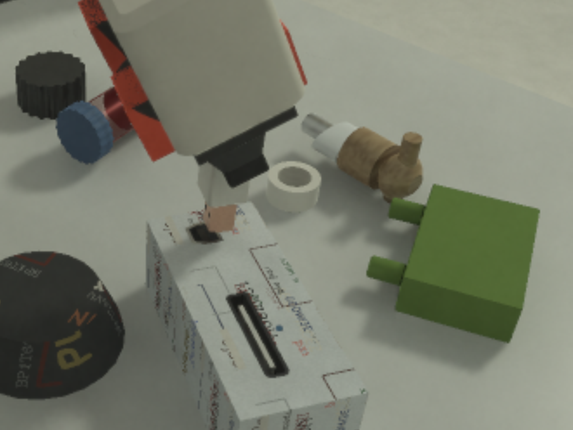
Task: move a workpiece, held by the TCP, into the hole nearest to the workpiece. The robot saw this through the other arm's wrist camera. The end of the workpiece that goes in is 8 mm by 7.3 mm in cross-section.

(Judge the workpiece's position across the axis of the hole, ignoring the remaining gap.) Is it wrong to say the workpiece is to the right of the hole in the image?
No
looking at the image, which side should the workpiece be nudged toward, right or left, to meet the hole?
left
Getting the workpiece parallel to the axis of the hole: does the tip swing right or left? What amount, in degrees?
Right, 2°
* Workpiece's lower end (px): (217, 223)
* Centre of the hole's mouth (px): (203, 233)
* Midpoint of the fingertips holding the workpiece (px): (234, 150)
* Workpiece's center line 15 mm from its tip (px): (222, 185)
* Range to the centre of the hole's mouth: 28.8 cm
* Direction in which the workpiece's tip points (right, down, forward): [-0.02, 0.75, 0.66]
